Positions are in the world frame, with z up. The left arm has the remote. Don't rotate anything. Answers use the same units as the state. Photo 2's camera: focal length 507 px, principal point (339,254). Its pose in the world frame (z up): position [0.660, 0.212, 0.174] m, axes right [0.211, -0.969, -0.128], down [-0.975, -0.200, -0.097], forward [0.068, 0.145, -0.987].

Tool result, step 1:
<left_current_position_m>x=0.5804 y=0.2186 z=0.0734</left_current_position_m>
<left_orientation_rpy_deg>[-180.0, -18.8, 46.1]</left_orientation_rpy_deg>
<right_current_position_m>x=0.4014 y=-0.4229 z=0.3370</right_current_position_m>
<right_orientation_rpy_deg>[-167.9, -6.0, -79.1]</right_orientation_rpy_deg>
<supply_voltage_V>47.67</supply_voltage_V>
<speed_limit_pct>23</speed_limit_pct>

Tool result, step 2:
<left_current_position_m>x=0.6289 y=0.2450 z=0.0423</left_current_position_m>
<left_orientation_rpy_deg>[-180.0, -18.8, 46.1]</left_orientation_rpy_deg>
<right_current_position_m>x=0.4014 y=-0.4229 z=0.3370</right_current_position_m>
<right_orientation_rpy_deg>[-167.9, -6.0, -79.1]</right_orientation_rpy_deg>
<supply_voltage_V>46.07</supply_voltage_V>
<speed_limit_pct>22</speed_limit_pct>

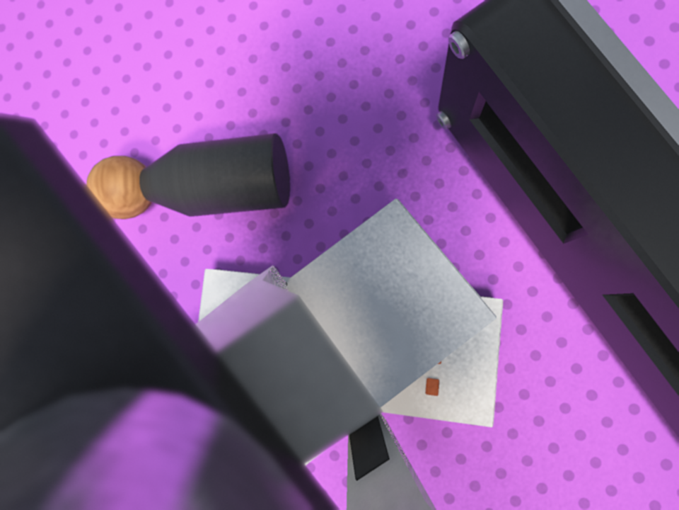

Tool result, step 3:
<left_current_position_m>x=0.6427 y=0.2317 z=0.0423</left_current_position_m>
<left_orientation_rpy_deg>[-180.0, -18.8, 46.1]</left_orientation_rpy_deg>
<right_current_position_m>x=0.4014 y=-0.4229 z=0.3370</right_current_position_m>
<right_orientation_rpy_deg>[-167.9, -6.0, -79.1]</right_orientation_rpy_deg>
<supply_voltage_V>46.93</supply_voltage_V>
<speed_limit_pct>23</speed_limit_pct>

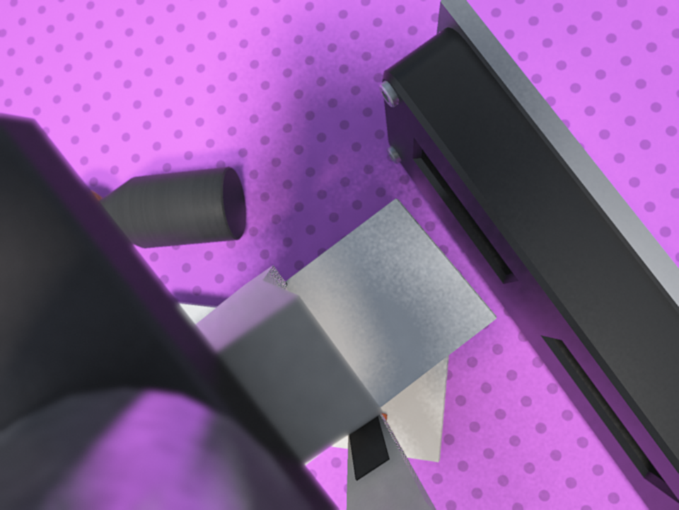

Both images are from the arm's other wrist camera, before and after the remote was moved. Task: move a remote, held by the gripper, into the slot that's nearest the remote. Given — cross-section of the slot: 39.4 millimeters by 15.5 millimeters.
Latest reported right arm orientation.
[-167.9, -6.0, -79.1]
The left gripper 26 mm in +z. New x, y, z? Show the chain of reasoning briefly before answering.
Now at x=0.6427 y=0.2317 z=0.0423
Move by x=0.0000 y=0.0000 z=0.0260
x: 0.6427 + 0.0000 = 0.6427
y: 0.2317 + 0.0000 = 0.2317
z: 0.0423 + 0.0260 = 0.0683
So: x=0.6427 y=0.2317 z=0.0683
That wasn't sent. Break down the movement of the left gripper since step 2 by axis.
x=0.0138 y=-0.0133 z=0.0000
